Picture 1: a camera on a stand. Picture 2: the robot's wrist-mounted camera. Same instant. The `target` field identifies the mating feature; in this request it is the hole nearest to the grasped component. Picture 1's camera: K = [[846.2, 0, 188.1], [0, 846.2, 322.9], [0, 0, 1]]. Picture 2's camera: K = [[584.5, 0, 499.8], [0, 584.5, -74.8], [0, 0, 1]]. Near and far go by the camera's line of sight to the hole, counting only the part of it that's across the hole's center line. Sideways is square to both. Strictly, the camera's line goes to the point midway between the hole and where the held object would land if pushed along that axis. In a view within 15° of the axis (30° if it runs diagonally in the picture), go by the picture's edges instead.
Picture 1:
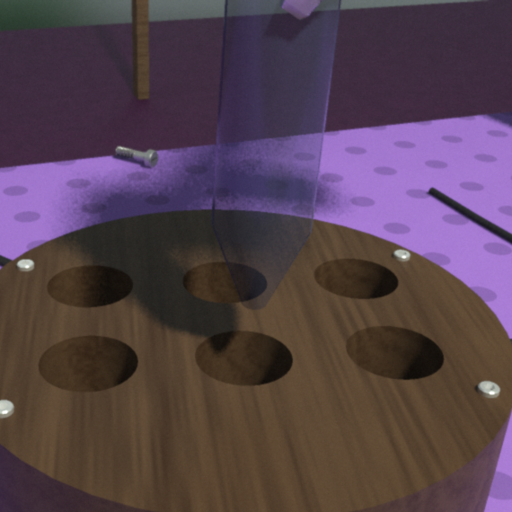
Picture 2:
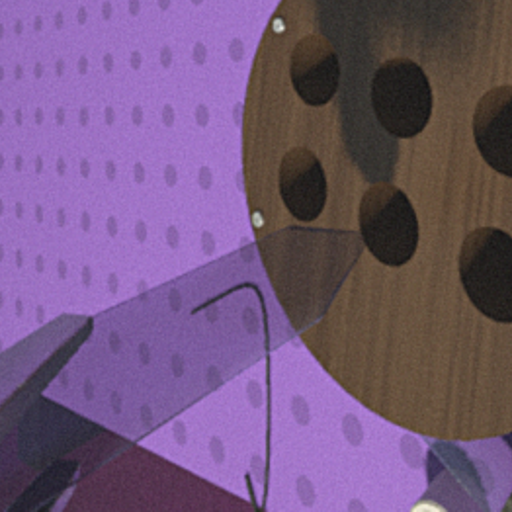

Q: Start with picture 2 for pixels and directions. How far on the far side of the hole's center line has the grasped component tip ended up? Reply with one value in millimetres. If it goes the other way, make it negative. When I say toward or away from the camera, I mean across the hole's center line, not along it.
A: -2.6
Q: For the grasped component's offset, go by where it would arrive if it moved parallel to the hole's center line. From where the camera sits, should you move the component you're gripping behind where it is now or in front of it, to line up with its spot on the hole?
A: Behind
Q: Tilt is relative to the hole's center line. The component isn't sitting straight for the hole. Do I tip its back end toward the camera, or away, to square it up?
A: Away
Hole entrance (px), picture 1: [243, 356]
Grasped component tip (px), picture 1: [253, 303]
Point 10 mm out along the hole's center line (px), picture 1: [245, 329]
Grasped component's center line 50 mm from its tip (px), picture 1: [269, 138]
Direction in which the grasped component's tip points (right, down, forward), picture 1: [-0.04, 0.86, 0.51]
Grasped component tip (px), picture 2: [357, 242]
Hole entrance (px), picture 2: [387, 223]
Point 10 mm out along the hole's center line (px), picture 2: [368, 234]
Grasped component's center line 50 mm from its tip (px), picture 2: [224, 315]
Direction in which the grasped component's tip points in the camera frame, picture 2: [0.49, 0.08, 0.87]
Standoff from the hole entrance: 17.8 mm
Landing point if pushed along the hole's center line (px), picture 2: [392, 222]
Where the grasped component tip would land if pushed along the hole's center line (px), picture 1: [250, 354]
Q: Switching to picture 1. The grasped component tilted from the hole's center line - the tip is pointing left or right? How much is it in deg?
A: Left, 1 deg
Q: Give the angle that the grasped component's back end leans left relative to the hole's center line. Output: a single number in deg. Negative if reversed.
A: -1
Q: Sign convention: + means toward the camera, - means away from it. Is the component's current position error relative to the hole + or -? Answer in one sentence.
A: The error is -.
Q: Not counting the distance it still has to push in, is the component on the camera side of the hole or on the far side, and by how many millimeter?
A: On the far side, 1.8 mm.
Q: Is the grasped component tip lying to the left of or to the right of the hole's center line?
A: Right
